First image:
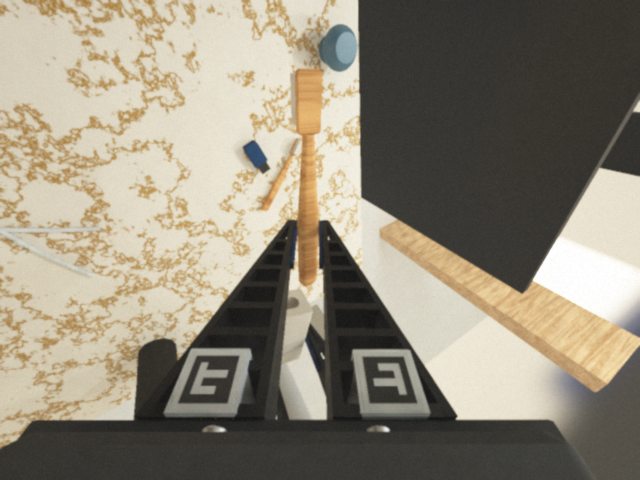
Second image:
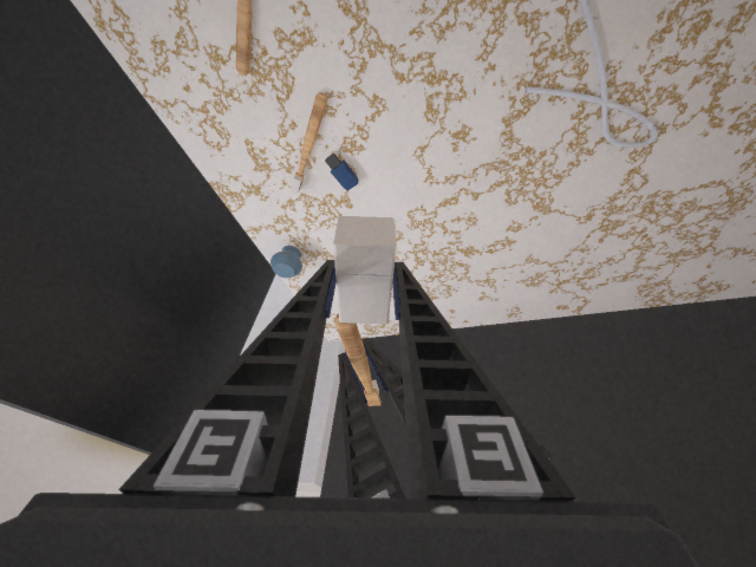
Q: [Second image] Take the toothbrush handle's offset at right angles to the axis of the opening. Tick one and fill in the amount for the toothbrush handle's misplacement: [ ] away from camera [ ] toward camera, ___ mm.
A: Away from camera, 5.0 mm
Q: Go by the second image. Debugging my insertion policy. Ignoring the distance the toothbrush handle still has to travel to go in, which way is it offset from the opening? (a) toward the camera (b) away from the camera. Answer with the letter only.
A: b
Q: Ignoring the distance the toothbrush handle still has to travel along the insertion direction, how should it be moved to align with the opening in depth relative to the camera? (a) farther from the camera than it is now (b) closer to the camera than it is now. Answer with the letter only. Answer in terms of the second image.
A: b
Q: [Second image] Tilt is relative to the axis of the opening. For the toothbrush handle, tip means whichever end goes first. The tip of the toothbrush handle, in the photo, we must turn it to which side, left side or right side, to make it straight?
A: right
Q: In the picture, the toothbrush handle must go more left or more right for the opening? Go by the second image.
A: More right
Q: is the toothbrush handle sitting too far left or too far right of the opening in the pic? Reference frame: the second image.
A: too far left
